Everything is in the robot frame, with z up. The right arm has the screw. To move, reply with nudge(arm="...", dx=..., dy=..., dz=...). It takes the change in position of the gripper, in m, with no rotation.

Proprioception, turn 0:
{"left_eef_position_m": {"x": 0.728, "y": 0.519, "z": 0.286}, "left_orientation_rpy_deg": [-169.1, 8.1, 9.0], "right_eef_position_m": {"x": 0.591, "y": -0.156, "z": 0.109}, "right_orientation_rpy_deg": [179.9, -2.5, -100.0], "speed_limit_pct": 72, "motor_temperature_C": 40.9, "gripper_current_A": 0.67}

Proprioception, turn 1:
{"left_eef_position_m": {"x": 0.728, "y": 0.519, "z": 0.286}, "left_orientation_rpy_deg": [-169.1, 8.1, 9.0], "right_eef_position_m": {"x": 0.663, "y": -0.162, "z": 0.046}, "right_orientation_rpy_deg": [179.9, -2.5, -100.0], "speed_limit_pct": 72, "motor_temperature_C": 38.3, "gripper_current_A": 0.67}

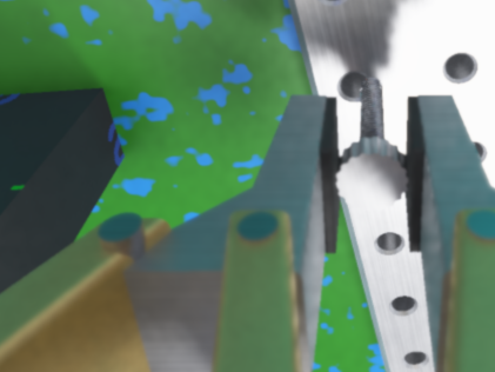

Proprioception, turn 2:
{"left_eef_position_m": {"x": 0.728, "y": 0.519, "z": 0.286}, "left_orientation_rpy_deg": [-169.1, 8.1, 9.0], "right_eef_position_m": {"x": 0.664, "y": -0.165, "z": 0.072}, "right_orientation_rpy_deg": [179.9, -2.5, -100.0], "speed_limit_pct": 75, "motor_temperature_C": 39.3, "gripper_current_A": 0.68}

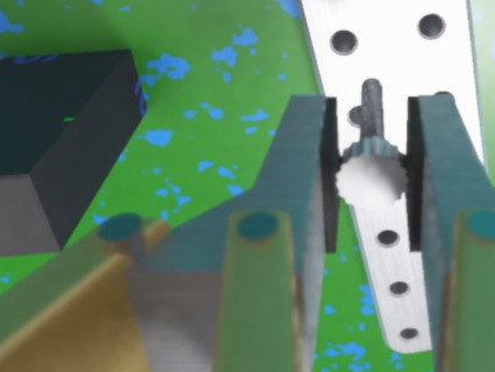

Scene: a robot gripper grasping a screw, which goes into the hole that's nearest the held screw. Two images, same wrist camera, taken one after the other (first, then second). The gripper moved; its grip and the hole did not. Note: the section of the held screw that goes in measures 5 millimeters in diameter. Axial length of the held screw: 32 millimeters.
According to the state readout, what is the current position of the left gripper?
{"x": 0.728, "y": 0.519, "z": 0.286}

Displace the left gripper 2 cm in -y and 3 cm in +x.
nudge(arm="left", dx=0.030, dy=-0.020, dz=0.000)

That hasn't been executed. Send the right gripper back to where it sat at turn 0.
nudge(arm="right", dx=-0.073, dy=0.009, dz=0.037)

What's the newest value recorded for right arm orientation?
[179.9, -2.5, -100.0]
